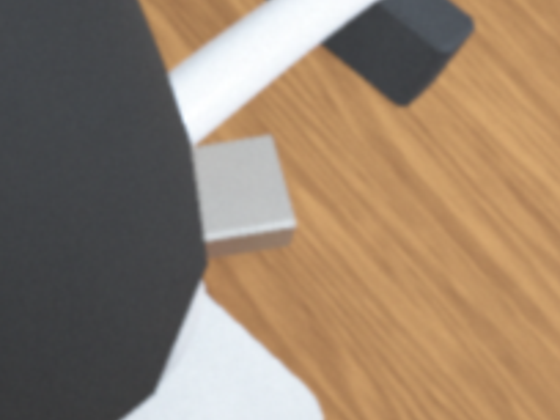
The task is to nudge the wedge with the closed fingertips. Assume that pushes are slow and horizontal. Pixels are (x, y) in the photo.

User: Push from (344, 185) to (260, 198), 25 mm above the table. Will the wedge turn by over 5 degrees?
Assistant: No
